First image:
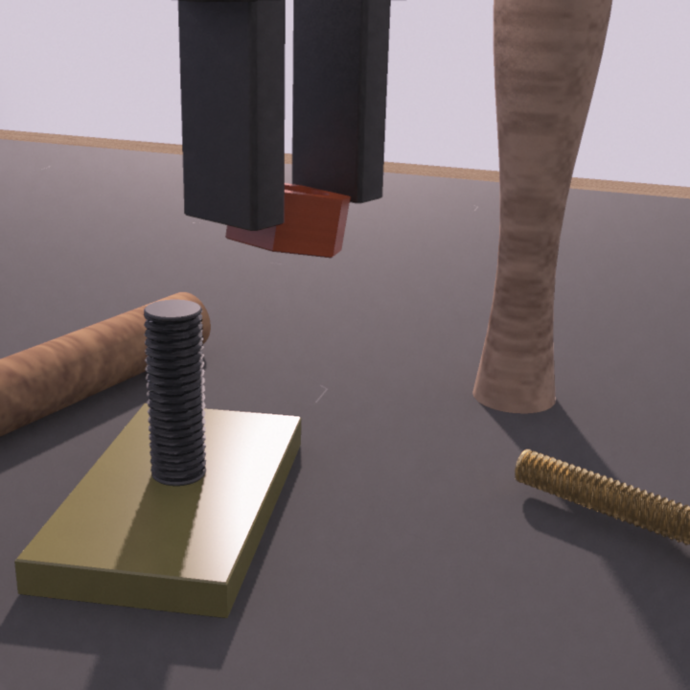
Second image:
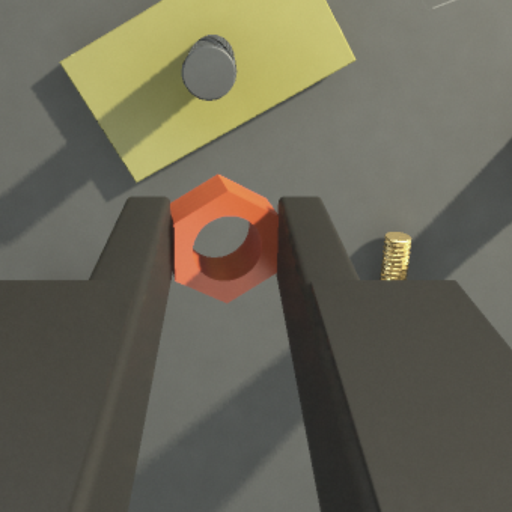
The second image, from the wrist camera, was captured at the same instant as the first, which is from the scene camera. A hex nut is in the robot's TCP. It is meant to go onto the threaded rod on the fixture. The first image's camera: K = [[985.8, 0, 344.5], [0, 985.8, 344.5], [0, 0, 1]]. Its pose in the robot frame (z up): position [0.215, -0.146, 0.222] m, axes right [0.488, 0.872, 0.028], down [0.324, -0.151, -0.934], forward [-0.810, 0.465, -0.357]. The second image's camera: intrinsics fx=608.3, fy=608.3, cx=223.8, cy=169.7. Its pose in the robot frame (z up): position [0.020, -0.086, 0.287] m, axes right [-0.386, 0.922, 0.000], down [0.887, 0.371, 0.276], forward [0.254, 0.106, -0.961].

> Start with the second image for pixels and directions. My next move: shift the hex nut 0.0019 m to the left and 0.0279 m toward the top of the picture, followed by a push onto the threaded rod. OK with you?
No. Swing the hex nut's back end 11.2° to the left, pivoting on its leading end. Then make that move, and push it straight on.
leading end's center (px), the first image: [284, 245]
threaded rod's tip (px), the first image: [172, 308]
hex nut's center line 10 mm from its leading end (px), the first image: [293, 189]
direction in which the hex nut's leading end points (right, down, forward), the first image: [-0.17, 0.96, 0.22]
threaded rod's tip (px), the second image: [209, 73]
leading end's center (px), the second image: [217, 227]
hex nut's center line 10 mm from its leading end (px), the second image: [227, 248]
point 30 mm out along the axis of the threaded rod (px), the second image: [204, 96]
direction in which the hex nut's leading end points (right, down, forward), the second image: [-0.19, -0.29, 0.94]
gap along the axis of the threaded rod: 0.0178 m
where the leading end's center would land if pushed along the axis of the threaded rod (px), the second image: [218, 198]
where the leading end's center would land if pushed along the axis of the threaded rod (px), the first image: [284, 338]
